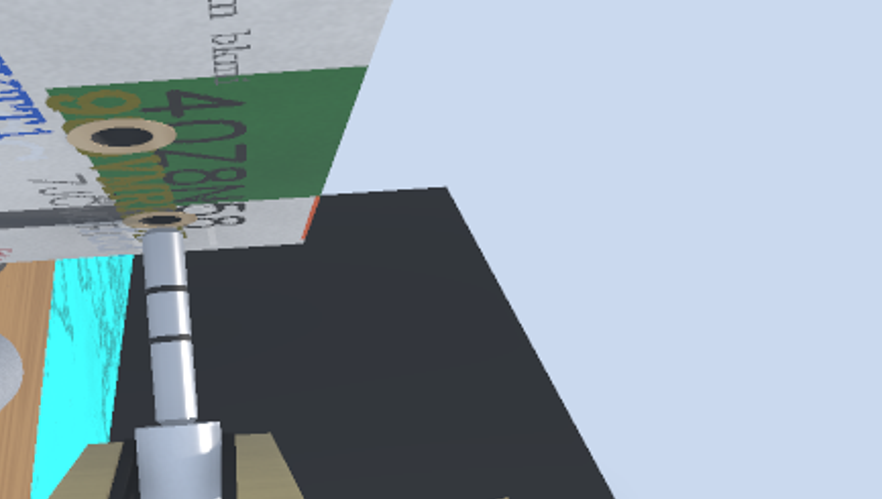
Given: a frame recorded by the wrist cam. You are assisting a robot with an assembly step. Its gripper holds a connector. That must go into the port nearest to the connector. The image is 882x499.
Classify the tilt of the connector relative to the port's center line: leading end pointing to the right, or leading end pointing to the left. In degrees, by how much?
Left, 1 degree
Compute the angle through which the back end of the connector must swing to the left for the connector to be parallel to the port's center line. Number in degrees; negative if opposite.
1
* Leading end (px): [162, 230]
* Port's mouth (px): [160, 220]
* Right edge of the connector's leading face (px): [176, 229]
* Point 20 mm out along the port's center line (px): [167, 350]
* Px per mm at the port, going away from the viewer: 1.4
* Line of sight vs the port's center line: 78 degrees
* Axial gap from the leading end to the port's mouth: 1.4 mm
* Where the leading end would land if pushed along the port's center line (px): [161, 221]
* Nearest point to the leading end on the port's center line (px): [160, 229]
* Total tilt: 1 degree
